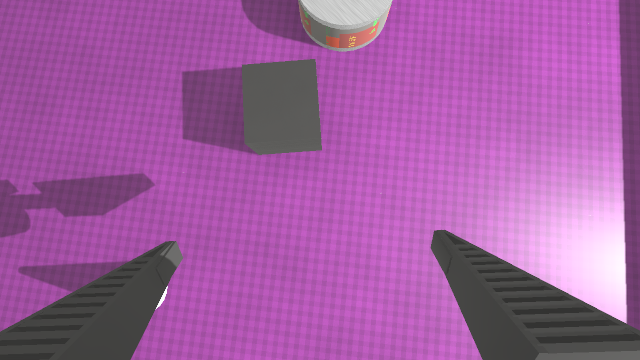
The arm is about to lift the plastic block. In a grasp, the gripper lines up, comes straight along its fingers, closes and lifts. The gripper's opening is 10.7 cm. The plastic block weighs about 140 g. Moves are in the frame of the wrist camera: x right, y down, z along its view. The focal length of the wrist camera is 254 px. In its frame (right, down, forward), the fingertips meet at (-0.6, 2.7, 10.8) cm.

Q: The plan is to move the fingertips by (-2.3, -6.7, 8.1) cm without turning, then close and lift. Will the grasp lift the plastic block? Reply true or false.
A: false
